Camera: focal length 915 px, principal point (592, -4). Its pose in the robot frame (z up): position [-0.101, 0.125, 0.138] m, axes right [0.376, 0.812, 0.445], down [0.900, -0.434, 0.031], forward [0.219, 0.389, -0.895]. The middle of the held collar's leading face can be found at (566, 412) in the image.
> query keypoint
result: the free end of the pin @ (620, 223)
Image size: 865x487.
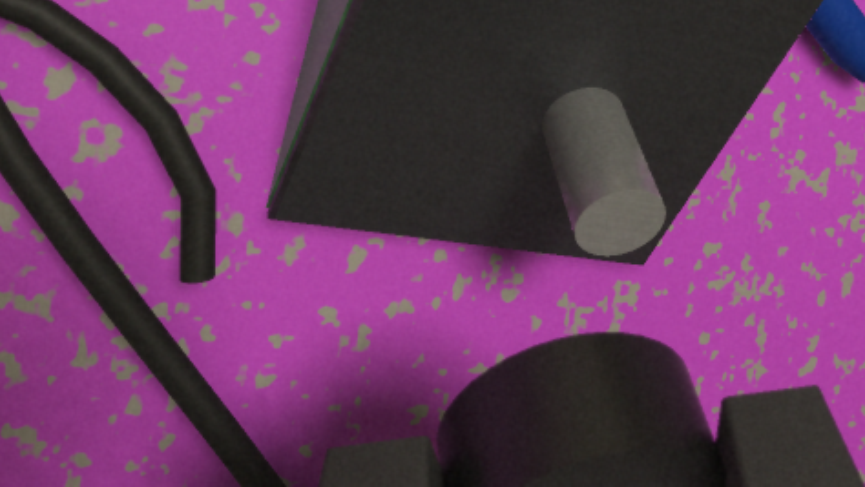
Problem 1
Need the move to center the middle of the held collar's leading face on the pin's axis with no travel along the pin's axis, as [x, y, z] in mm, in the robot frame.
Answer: [5.4, 11.7, 2.1]
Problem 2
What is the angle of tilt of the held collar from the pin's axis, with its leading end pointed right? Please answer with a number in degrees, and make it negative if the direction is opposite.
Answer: 0
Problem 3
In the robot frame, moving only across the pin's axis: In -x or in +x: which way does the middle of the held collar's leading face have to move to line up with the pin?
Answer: +x
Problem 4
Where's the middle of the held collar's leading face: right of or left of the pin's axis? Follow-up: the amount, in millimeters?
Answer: left, 12.3 mm
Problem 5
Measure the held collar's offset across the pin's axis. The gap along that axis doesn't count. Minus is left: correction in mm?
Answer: 12.3 mm
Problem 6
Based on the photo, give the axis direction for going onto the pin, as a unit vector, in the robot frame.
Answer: [-0.42, 0.35, -0.84]
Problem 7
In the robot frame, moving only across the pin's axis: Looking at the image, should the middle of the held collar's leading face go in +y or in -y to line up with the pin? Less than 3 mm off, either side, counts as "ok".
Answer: +y
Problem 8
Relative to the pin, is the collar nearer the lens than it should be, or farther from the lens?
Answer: Nearer
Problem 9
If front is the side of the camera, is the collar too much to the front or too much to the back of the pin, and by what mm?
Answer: Too much to the front, 4.4 mm.
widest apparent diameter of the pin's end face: 95 px
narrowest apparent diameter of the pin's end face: 61 px
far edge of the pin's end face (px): (627, 252)
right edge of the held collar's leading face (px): (687, 370)
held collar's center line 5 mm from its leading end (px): (577, 459)
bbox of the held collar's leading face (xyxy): [436, 329, 687, 485]
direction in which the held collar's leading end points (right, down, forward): [-0.25, -0.56, 0.79]
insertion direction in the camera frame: [-0.25, -0.56, 0.79]
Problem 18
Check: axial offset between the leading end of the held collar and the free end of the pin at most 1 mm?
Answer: no
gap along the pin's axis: 24.5 mm
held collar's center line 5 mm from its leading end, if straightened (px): (577, 459)
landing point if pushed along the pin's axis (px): (521, 232)
